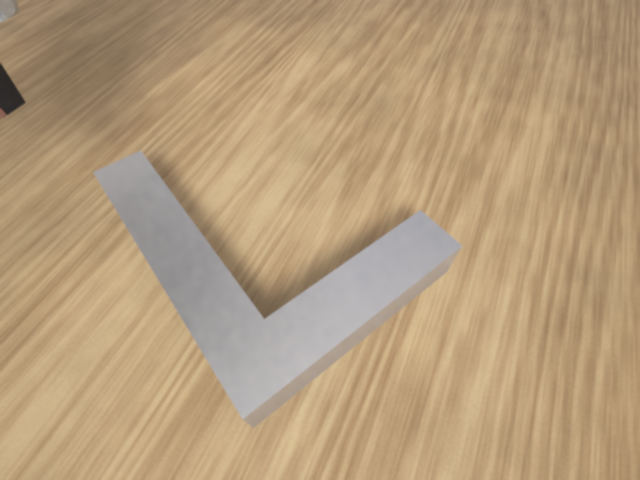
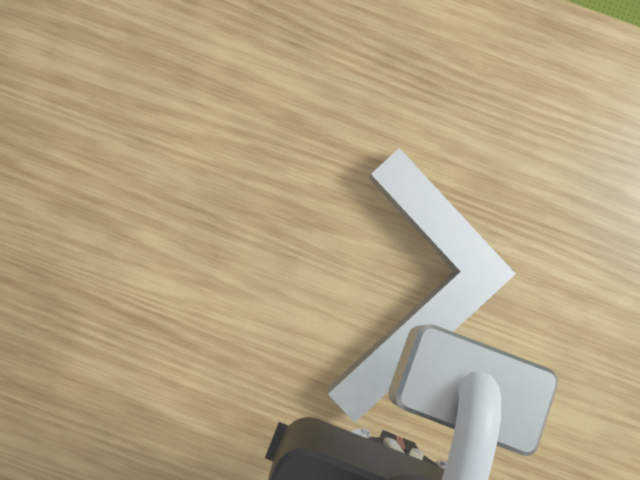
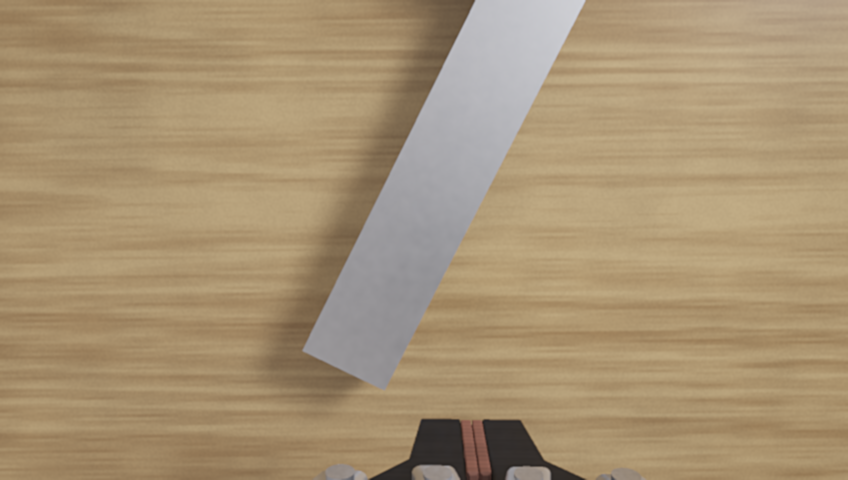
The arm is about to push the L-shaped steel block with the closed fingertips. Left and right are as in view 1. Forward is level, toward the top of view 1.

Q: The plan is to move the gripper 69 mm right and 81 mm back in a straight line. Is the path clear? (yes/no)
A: yes
